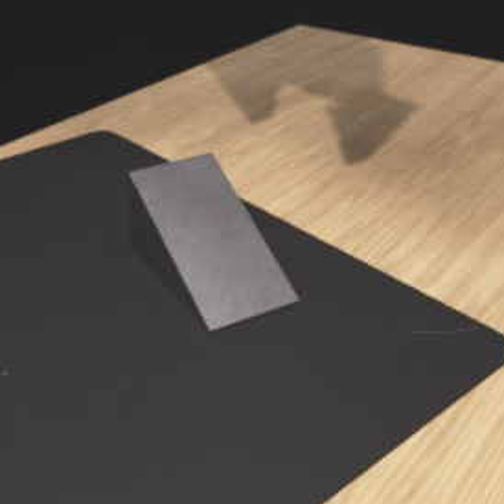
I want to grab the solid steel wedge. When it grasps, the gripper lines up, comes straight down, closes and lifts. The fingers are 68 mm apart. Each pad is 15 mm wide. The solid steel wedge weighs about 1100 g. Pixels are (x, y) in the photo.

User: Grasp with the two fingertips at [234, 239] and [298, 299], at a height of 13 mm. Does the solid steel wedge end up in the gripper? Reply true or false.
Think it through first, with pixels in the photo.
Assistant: Way in: a finger hits the solid steel wedge at [220, 209].
Answer: false
